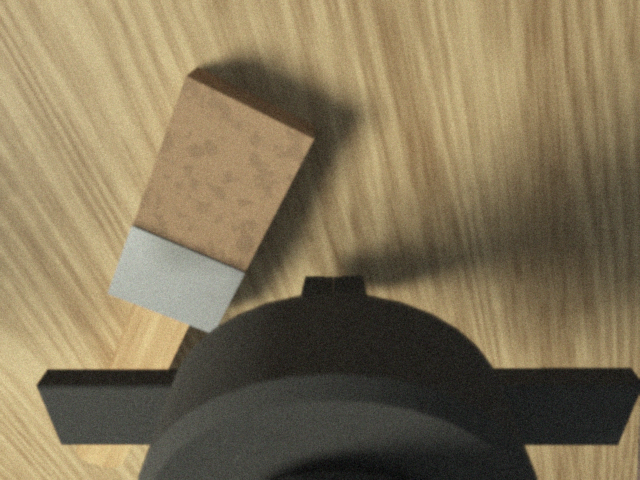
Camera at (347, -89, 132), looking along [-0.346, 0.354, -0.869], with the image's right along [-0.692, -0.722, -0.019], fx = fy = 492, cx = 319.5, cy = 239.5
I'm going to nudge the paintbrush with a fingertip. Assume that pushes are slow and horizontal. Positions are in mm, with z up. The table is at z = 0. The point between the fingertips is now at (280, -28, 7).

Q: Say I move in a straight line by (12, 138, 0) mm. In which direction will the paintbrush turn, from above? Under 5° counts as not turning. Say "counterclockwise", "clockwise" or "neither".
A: clockwise

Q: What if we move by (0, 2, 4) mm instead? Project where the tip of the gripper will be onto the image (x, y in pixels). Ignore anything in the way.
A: (329, 304)

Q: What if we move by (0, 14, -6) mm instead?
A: (304, 305)

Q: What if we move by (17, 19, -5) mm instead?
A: (254, 285)
